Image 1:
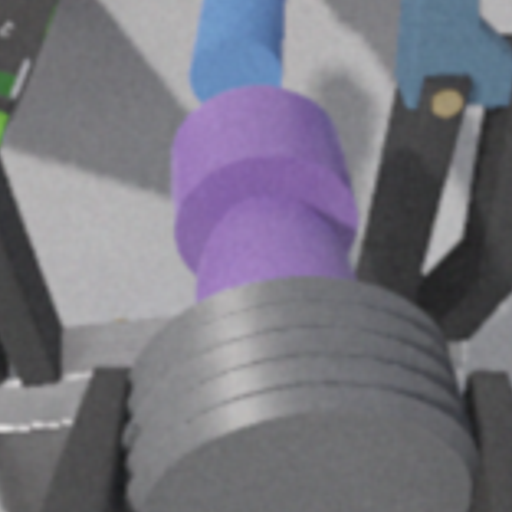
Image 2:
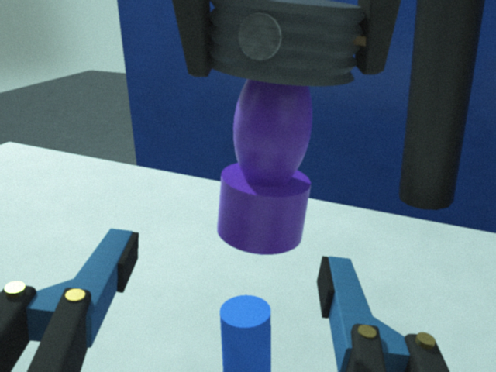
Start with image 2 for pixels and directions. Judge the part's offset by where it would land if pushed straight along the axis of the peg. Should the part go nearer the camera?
Yes

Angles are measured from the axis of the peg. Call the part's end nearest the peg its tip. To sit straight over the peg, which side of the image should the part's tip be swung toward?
Right

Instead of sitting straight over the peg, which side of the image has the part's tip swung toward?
Left

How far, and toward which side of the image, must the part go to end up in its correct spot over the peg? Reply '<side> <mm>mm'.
left 4mm
